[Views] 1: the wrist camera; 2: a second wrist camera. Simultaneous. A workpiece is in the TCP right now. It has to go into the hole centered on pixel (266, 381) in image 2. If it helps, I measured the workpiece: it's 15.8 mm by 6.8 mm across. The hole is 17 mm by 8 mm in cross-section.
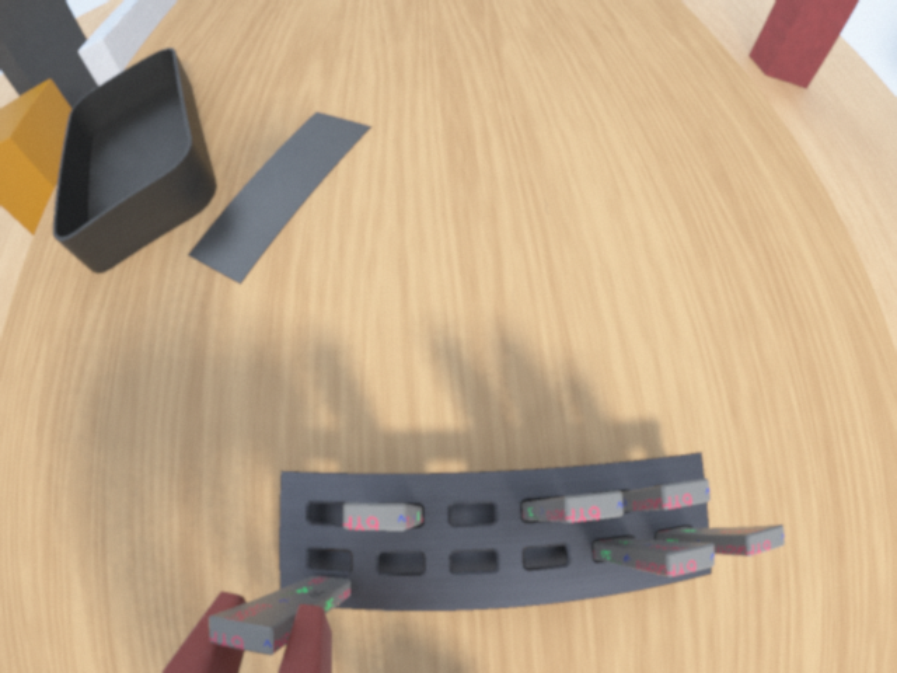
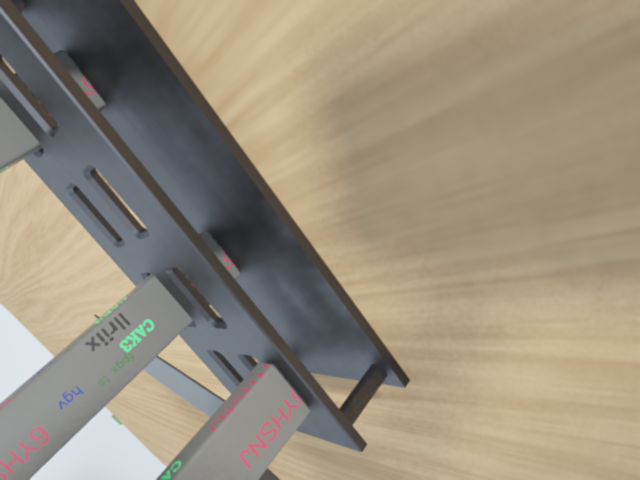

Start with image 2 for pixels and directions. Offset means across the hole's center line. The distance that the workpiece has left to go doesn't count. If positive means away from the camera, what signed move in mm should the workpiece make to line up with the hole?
+9.1 mm

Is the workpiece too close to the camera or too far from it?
Too close

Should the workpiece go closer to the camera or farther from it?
Farther

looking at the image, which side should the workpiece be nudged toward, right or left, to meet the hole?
left

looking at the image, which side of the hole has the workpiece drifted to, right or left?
right
